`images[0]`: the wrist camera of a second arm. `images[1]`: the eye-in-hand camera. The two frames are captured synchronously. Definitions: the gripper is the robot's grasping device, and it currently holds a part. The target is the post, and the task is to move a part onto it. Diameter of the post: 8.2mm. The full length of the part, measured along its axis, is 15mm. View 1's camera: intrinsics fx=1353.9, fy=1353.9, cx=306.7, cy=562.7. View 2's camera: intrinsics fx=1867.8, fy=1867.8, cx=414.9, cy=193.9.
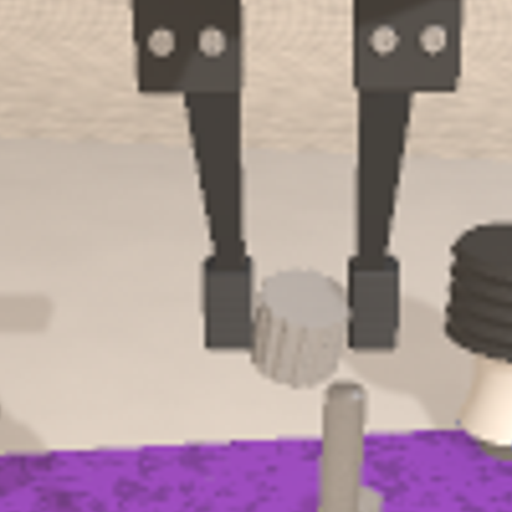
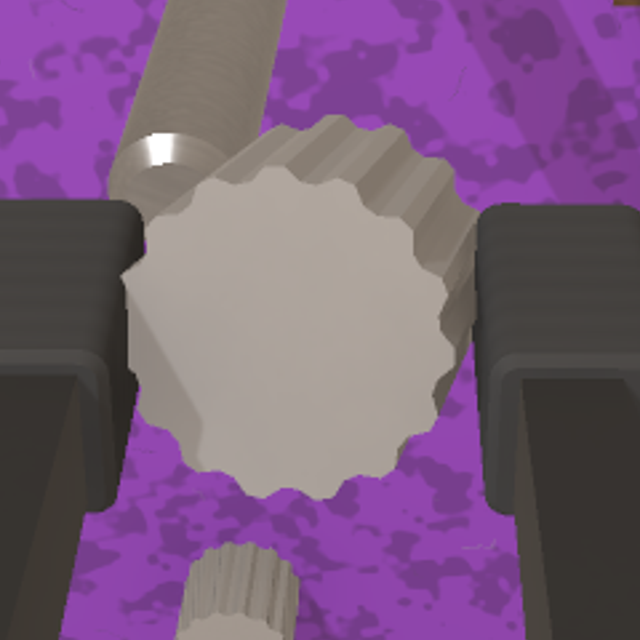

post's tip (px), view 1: (346, 386)
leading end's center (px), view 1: (293, 357)
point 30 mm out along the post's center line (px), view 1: (355, 232)
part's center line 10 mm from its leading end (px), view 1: (302, 317)
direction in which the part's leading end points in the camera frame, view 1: [-0.17, 0.63, 0.76]
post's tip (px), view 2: (173, 204)
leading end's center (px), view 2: (340, 263)
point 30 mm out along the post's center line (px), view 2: (77, 554)
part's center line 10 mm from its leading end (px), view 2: (302, 311)
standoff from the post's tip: 5.4 mm
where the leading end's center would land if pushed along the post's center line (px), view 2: (347, 211)
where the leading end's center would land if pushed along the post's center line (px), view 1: (292, 384)
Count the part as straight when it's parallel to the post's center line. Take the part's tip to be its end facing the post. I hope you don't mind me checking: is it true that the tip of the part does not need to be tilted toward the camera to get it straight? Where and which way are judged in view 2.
No
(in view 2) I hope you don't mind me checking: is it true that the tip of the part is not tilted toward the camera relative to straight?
Yes
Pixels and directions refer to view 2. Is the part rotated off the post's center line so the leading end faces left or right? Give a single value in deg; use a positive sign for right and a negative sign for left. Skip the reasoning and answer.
11
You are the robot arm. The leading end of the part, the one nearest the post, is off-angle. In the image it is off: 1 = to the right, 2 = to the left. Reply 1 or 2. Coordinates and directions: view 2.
1
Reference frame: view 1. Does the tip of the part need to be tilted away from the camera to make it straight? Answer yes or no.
no
